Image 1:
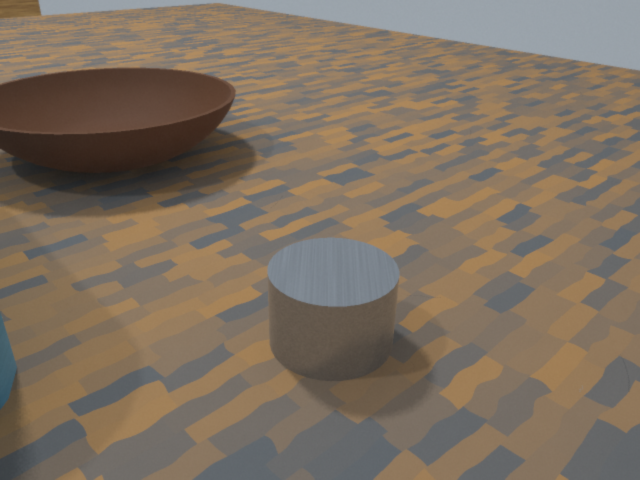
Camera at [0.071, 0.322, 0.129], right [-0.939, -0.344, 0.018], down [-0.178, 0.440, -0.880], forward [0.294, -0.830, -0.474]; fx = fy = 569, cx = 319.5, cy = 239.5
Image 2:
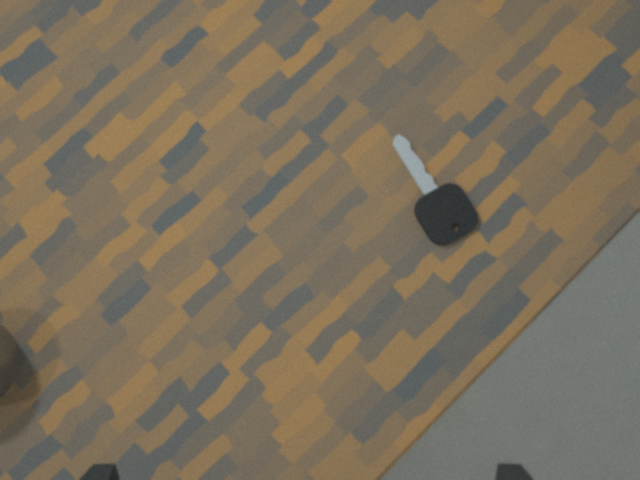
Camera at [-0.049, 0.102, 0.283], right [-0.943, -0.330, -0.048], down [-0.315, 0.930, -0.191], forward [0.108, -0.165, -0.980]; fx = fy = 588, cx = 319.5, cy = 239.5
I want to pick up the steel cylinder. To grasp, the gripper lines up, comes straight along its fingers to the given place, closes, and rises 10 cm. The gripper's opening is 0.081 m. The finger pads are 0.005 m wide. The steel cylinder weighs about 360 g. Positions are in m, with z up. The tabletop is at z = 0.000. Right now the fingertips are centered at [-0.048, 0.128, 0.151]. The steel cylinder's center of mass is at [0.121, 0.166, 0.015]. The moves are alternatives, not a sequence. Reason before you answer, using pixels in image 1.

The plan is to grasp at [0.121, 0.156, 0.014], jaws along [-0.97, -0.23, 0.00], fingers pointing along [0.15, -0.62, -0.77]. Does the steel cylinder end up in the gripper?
Open fingertips: [232, 283] and [454, 300]
Their height above the table: 0.014 m
Way in: clear.
The fingers overlap it by 0.022 m from their tips.
Width at the pads: 0.043 m
Once gripped, the pads press on it head-on.
Weight: about 360 g
Center of mass: [332, 304]
The pads can hold that.
Answer: Yes

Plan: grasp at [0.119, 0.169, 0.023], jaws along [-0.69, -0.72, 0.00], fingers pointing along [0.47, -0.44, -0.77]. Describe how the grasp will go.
Open fingertips: [220, 320] and [434, 264]
Their height above the table: 0.023 m
Way in: clear.
The fingers overlap it by 0.011 m from their tips.
Width at the pads: 0.043 m
Once gripped, the pads press on it about 5° from head-on.
Weight: about 360 g
Center of mass: [332, 304]
The pads can hold that.
Answer: It's held firmly, and lifts cleanly.

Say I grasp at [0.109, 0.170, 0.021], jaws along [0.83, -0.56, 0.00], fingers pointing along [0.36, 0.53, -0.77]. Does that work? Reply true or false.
Open fingertips: [296, 254] and [455, 372]
Their height above the table: 0.021 m
Way in: clear.
The fingers overlap it by 0.014 m from their tips.
Width at the pads: 0.043 m
Once gripped, the pads press on it about 5° from head-on.
Weight: about 360 g
Center of mass: [332, 304]
The pads can hold that.
Answer: true

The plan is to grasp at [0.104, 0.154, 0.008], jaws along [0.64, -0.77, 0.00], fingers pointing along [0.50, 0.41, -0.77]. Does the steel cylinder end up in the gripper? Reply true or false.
Open fingertips: [345, 259] and [443, 386]
Their height above the table: 0.008 m
Way in: clear.
The fingers overlap it by 0.005 m from their tips.
They meet a corner or a slope.
That's too steep for friction to hold.
Answer: false

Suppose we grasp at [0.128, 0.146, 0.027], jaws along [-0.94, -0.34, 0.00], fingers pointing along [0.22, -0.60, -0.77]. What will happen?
Open fingertips: [224, 244] and [442, 248]
Their height above the table: 0.027 m
Way in: clear.
The fingers overlap it by 0.006 m from their tips.
They meet a corner or a slope.
That's too steep for friction to hold.
Answer: It slips out of the fingers as they lift.

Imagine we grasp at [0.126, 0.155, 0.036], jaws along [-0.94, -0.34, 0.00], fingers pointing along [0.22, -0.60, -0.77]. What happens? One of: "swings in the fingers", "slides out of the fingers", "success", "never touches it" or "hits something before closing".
Open fingertips: [215, 233] and [446, 237]
Their height above the table: 0.036 m
Way in: clear.
Between the pads: nothing. They close 0.006 m short of it.
Answer: never touches it

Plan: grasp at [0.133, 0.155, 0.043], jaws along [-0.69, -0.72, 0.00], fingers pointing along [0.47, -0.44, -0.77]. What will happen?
Open fingertips: [199, 235] and [410, 193]
Their height above the table: 0.043 m
Way in: clear.
Between the pads: nothing. They close 0.019 m to the side of it.
Answer: The fingers miss it, and close on air.
